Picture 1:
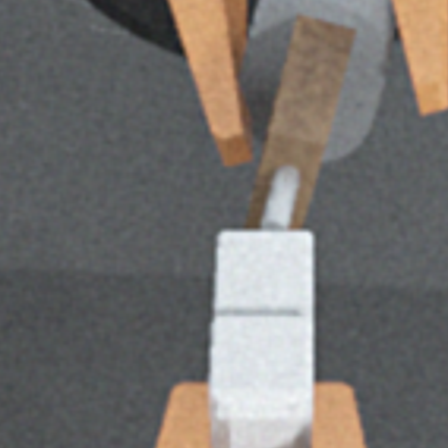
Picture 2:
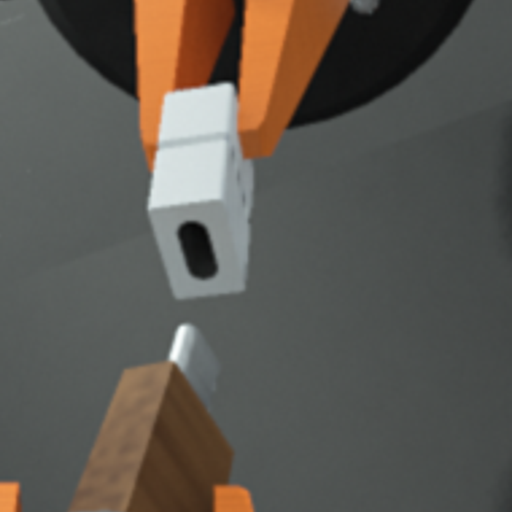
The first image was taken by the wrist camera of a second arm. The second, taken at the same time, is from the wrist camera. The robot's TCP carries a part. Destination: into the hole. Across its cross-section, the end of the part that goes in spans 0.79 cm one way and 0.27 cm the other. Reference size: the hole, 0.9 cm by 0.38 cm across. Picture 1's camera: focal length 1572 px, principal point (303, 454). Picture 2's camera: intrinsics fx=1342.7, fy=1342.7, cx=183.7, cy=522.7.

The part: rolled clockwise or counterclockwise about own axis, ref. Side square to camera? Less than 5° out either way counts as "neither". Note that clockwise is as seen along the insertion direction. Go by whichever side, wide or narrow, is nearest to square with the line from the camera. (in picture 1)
neither
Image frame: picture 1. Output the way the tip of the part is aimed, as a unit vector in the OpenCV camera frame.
[-0.14, 0.70, -0.70]
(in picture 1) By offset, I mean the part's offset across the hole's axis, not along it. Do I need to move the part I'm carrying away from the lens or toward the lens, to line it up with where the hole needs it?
I need to move it toward the lens.
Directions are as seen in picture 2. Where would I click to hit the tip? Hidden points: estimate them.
(199, 348)
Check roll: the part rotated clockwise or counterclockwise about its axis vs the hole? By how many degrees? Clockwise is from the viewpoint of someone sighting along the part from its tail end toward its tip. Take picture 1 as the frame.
Counterclockwise, 13°
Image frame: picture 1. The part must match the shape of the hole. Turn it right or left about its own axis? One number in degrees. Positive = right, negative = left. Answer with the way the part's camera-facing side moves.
-13
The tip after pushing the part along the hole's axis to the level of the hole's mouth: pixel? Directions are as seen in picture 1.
(266, 322)
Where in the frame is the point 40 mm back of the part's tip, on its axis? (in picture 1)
(317, 52)
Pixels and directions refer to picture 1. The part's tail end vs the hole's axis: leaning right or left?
Right
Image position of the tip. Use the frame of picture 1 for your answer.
(268, 249)
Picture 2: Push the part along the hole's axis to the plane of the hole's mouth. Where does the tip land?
(206, 277)
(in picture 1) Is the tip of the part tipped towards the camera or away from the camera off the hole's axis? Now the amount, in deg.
0°
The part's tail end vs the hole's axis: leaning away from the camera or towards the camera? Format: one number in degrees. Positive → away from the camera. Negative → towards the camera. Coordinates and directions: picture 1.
0
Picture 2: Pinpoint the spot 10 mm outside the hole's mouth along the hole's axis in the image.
(191, 309)
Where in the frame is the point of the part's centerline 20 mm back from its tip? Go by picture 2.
(160, 482)
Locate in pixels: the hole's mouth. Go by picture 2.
(197, 250)
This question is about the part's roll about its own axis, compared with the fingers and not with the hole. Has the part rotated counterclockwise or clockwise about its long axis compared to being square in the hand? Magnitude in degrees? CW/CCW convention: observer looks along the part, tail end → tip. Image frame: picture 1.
Counterclockwise, 28°
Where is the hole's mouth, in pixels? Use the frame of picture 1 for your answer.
(266, 289)
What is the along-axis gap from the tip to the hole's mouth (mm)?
12 mm
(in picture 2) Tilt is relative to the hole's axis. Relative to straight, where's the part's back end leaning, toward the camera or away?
It's leaning away from the camera.
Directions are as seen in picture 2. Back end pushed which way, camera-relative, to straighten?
Toward the camera.
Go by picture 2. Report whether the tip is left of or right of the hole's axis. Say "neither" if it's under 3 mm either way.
neither
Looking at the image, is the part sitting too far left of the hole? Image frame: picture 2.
No
